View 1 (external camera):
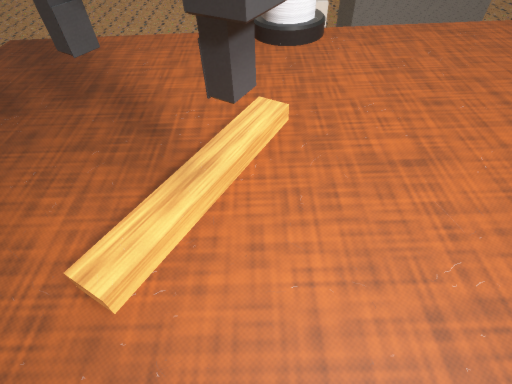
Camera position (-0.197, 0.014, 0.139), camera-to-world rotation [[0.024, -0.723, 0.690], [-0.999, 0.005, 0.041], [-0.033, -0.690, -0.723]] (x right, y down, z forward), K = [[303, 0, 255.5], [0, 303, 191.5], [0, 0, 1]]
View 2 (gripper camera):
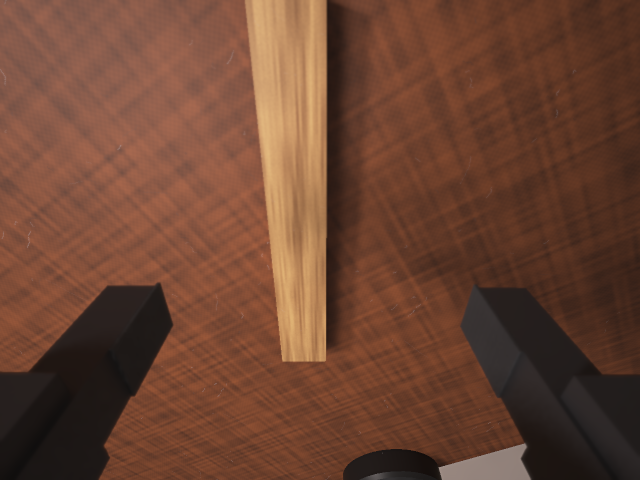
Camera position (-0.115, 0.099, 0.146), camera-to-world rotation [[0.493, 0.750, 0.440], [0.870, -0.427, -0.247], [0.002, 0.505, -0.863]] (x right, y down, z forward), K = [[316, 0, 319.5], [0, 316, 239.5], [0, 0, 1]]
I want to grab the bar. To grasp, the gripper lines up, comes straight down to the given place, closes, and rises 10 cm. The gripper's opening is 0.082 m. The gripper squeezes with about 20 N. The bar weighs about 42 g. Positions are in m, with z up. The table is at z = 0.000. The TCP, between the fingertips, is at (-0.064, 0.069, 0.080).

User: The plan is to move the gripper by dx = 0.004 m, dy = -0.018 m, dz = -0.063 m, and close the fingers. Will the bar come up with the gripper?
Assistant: No.

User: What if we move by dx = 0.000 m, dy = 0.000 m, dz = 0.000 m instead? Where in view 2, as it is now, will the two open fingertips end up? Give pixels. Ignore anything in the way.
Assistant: (168, 303) and (467, 305)

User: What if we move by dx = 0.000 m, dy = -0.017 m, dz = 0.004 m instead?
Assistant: (115, 336) and (411, 337)

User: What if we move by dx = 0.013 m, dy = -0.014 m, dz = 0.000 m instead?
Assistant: (164, 350) and (434, 351)
